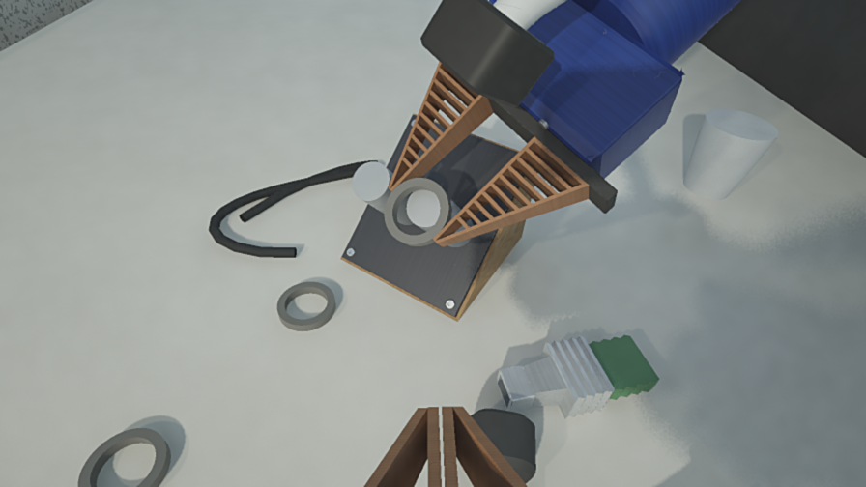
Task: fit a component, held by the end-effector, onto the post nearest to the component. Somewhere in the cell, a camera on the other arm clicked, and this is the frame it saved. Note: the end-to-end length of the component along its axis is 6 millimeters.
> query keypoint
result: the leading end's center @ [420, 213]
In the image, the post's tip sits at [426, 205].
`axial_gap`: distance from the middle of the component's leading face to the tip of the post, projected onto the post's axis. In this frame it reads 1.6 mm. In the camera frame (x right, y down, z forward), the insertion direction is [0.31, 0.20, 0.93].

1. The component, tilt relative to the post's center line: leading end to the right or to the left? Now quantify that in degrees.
0.0°

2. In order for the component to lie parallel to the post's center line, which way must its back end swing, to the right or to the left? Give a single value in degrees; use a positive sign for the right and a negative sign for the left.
0.0

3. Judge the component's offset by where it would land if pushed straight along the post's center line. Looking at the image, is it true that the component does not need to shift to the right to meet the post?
No

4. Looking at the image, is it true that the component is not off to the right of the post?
Yes

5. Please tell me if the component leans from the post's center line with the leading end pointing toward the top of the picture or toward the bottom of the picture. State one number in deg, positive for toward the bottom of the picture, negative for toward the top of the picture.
0.0

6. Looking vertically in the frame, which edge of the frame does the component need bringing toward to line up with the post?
The top edge

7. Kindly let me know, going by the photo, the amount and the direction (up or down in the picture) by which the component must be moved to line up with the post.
Up, 4 mm
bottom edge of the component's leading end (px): [419, 246]
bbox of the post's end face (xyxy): [406, 185, 447, 227]
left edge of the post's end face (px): [406, 207]
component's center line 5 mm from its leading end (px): [416, 211]
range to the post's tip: 21.9 cm
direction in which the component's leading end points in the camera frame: [0.31, 0.20, 0.93]
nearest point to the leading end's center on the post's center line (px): [425, 205]
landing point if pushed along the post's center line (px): [421, 214]
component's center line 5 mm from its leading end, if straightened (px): [416, 211]
